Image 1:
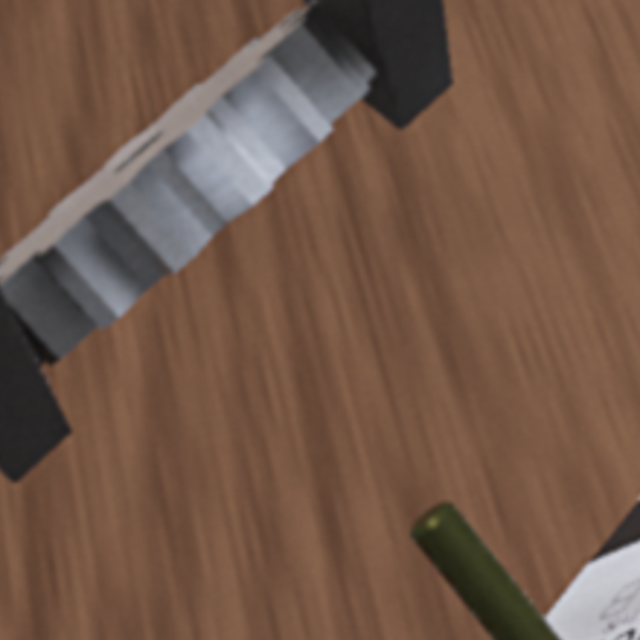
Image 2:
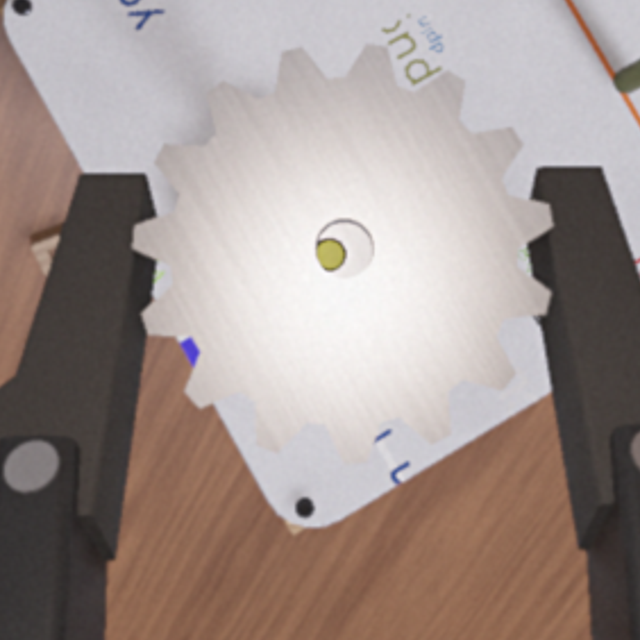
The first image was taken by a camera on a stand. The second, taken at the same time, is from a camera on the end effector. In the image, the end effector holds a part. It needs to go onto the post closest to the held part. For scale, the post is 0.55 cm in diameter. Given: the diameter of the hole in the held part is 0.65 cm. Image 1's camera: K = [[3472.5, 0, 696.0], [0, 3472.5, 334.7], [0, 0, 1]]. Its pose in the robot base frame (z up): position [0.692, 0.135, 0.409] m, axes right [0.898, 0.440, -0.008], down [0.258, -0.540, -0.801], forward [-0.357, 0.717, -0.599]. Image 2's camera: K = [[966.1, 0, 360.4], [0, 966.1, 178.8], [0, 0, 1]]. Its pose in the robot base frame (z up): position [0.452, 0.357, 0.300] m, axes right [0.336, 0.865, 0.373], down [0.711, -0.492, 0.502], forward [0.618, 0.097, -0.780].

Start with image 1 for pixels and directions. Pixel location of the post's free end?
(428, 515)
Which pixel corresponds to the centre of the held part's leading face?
(200, 222)
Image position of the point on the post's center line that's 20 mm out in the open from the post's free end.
(304, 359)
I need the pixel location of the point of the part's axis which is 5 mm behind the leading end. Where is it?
(166, 183)
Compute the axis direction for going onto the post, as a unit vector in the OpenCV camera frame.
[0.59, 0.78, 0.22]
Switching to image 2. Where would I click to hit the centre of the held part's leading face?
(344, 251)
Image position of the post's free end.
(329, 254)
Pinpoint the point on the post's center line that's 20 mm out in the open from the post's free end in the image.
(334, 253)
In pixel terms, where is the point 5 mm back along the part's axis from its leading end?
(344, 249)
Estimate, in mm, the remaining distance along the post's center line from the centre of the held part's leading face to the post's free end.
36.9 mm
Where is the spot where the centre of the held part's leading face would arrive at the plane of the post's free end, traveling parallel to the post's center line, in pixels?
(333, 253)
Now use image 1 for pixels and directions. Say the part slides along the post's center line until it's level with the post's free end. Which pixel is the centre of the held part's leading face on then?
(431, 512)
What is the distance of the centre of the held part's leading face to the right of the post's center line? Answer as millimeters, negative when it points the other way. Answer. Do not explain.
0.5
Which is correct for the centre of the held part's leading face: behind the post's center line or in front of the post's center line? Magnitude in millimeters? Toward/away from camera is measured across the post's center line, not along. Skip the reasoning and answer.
Behind, 0.3 mm
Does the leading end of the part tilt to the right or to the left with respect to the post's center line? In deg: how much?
Right, 3 deg
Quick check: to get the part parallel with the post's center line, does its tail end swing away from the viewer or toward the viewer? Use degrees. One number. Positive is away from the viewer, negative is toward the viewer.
-1
